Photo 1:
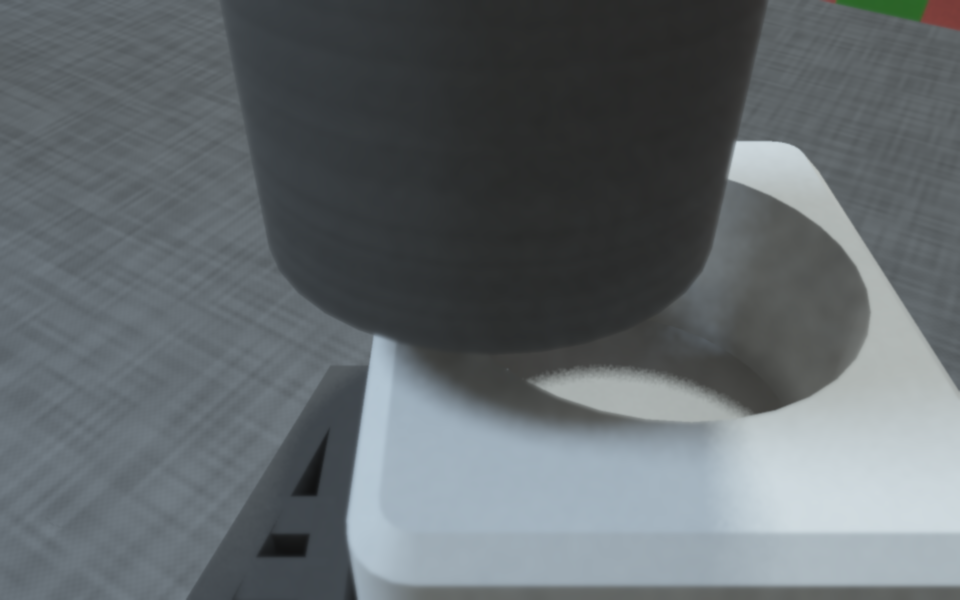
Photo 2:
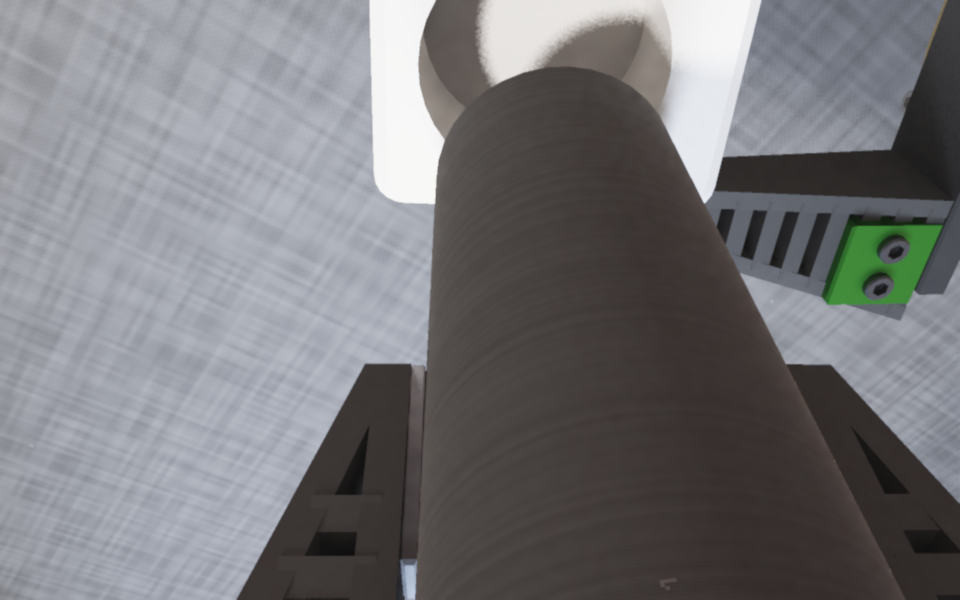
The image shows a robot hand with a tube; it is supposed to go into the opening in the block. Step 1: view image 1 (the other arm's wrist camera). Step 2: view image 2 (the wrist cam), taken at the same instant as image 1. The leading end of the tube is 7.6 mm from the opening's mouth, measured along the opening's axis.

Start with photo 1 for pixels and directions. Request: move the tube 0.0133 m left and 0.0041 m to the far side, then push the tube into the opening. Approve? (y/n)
No. That move goes the wrong way. Shift the tube 0.0133 m right and 0.0041 m to the far side. Then guide it straight in.
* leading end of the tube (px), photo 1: [489, 204]
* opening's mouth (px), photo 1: [648, 266]
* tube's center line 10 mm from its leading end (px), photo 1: [491, 83]
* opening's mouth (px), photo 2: [544, 69]
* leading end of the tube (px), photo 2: [554, 183]
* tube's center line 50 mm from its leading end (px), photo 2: [607, 434]
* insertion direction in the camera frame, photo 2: [-0.02, -0.59, 0.81]
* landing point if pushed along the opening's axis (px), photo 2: [550, 159]
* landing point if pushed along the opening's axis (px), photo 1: [488, 282]
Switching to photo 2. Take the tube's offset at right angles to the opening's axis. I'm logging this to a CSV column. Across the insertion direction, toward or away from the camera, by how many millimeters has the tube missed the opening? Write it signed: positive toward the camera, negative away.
-13.8
